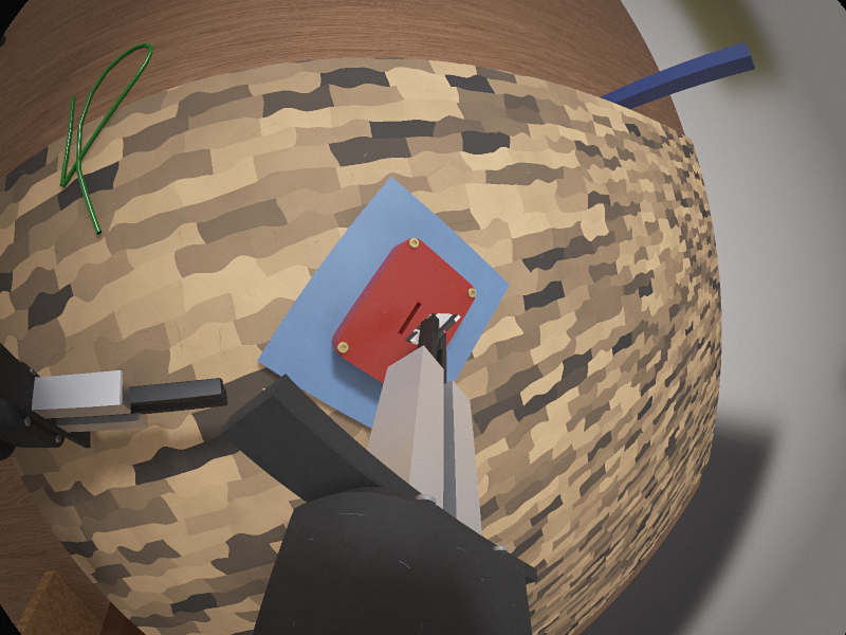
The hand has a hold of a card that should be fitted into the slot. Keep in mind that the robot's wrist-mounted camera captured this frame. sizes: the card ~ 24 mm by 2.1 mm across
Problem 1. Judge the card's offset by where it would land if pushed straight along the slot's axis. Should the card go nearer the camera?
No

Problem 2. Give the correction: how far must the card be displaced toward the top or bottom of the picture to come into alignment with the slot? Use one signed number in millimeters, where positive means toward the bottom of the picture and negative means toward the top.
-5 mm

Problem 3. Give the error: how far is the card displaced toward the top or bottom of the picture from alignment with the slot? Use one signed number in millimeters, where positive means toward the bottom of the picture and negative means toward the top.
+5 mm

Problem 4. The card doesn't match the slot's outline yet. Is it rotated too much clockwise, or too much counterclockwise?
It's rotated too much clockwise.

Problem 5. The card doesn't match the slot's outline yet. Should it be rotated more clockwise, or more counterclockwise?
It should be rotated more counterclockwise.

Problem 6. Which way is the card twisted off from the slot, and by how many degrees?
Clockwise, 14°
